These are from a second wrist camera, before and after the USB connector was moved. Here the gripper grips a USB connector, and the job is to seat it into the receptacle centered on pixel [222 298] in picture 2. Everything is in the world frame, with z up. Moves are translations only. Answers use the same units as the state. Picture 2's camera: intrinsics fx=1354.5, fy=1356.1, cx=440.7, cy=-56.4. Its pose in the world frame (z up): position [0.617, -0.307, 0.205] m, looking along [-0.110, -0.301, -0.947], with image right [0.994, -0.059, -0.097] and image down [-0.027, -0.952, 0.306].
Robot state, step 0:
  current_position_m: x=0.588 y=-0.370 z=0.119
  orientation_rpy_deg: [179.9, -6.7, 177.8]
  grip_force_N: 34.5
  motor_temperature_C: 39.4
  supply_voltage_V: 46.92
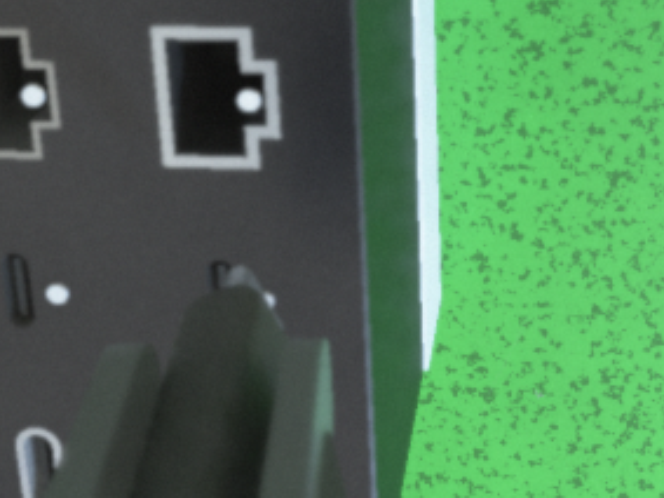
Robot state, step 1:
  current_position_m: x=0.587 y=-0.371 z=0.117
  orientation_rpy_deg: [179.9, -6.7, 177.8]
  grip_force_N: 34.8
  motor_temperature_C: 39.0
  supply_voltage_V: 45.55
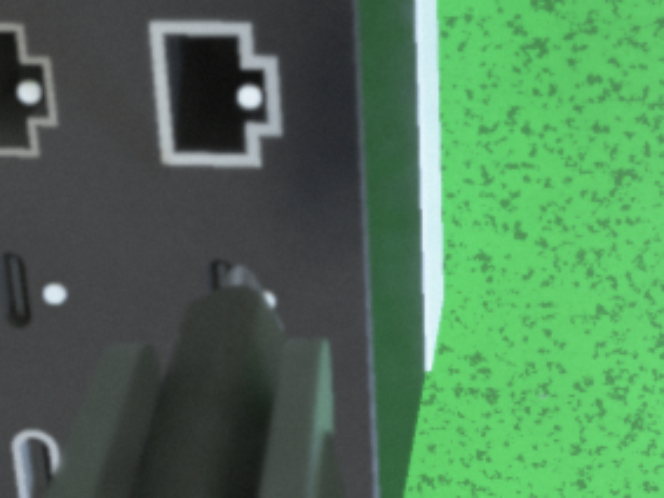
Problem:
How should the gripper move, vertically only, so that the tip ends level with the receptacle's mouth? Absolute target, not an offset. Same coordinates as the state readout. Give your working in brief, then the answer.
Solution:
Now at x=0.587 y=-0.371 z=0.117
Move by x=0.000 y=0.000 z=-0.008
x: 0.587 + 0.000 = 0.587
y: -0.371 + 0.000 = -0.371
z: 0.117 - 0.008 = 0.109
Final answer: x=0.587 y=-0.371 z=0.109

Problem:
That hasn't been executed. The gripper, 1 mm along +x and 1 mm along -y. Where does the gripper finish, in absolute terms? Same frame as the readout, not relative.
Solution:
x=0.588 y=-0.372 z=0.117
